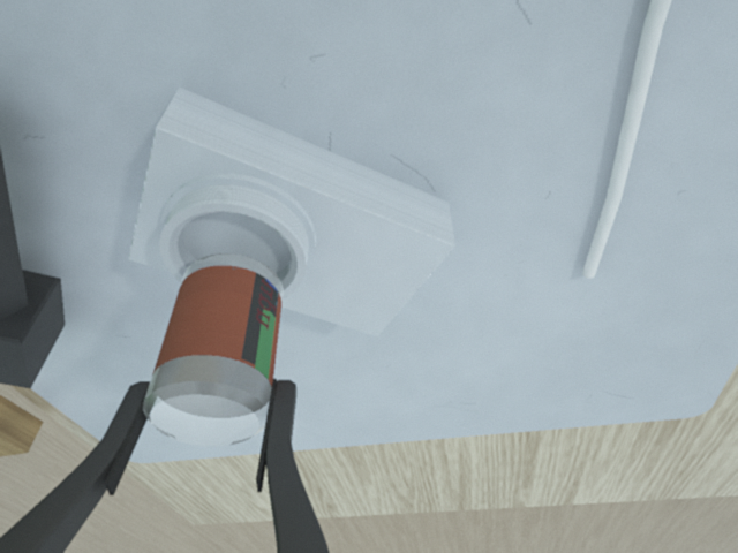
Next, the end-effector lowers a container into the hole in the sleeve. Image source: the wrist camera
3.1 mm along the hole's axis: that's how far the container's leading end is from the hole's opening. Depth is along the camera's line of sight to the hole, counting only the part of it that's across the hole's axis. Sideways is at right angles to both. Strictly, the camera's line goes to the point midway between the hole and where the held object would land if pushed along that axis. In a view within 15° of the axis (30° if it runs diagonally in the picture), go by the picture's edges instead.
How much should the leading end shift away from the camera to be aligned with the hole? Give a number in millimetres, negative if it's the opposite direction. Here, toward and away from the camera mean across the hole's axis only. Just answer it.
-6
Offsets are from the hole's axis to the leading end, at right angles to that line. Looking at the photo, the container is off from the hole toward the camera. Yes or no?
No
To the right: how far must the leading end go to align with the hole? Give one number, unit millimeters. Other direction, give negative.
-2
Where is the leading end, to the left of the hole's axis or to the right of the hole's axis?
Right
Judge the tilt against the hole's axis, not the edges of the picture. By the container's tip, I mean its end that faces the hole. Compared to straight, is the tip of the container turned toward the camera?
No
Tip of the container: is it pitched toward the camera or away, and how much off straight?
Away, 2°
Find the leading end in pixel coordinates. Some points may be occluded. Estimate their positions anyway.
[234, 284]
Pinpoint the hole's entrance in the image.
[234, 260]
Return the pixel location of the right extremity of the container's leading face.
[275, 293]
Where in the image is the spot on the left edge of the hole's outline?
[176, 245]
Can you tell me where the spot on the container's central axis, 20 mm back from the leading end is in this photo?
[223, 339]
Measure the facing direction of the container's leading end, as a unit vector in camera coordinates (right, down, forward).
[-0.04, -0.71, 0.70]
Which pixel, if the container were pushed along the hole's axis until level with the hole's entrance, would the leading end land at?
[236, 276]
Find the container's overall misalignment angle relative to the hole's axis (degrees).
3
